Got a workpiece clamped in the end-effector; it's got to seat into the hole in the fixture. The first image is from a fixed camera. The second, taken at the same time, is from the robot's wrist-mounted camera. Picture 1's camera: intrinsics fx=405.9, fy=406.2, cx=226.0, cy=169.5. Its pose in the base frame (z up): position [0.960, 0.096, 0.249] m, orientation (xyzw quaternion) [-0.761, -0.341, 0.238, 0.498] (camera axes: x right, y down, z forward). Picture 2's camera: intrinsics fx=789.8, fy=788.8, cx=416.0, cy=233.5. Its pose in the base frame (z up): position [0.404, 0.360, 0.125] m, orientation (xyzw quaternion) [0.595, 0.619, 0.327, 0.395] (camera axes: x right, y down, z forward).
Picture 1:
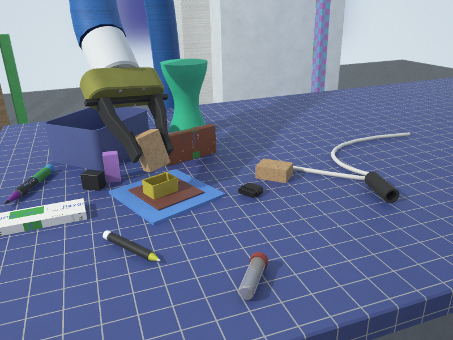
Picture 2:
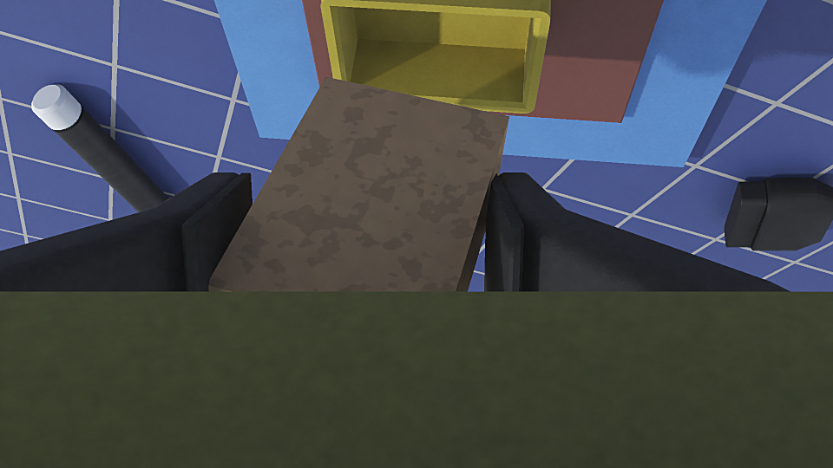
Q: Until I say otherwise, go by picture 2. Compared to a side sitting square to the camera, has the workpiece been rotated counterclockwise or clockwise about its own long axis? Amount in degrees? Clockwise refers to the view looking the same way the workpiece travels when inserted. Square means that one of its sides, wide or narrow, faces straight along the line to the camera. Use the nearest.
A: 14° counterclockwise
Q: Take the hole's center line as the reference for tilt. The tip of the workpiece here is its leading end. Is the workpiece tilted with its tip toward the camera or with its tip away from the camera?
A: It's tilted 12° with its tip away from the camera.
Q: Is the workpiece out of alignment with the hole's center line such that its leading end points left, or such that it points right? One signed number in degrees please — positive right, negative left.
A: 11
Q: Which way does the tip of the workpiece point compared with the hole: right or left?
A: Right
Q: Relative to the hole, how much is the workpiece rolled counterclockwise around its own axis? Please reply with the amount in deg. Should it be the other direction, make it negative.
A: -2
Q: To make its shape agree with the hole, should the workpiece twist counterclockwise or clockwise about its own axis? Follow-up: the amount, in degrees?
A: 2° counterclockwise
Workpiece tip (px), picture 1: [157, 167]
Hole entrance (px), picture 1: [159, 178]
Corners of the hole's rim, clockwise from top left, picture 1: [143, 179], [165, 172], [175, 177], [153, 185]
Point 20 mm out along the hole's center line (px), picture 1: [158, 165]
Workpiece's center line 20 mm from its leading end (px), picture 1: [152, 153]
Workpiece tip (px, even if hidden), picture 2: [414, 137]
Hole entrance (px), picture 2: [434, 60]
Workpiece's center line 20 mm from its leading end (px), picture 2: [381, 217]
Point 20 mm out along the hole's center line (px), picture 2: [424, 148]
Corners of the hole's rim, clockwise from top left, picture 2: [334, 9], [535, 21], [522, 105], [348, 94]
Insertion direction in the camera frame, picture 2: [0.10, -0.87, 0.47]
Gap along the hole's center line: 18 mm
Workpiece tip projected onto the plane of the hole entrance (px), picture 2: [424, 60]
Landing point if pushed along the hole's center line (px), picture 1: [158, 179]
